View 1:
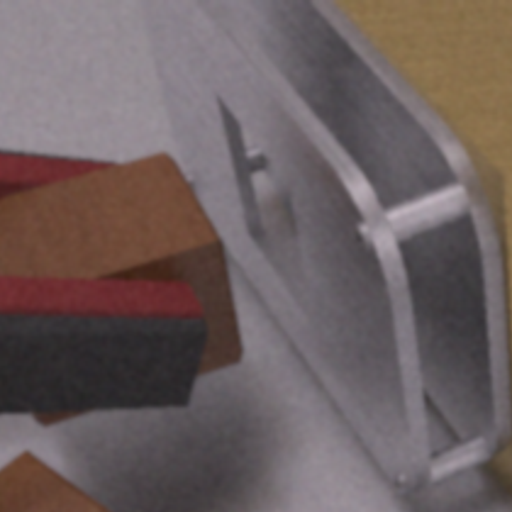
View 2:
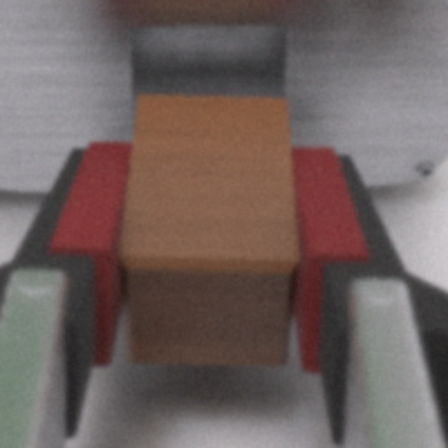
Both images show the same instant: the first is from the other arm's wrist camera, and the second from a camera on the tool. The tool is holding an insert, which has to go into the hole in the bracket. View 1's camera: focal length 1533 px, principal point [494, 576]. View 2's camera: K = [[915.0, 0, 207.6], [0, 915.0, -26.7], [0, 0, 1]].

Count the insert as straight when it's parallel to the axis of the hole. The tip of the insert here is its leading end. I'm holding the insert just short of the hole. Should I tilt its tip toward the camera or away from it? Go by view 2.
Toward the camera.
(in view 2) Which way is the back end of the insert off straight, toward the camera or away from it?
Toward the camera, by 2°.
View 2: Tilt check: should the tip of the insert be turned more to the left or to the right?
left
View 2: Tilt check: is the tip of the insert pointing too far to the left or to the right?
right
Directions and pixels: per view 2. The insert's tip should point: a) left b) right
a
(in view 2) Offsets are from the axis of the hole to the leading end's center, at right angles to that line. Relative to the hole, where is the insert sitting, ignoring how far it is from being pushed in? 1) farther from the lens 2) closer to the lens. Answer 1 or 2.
1
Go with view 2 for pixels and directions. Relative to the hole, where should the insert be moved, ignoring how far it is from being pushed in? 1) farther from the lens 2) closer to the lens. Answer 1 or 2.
2
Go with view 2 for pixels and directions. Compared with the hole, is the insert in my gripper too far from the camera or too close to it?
It's too far from the camera.
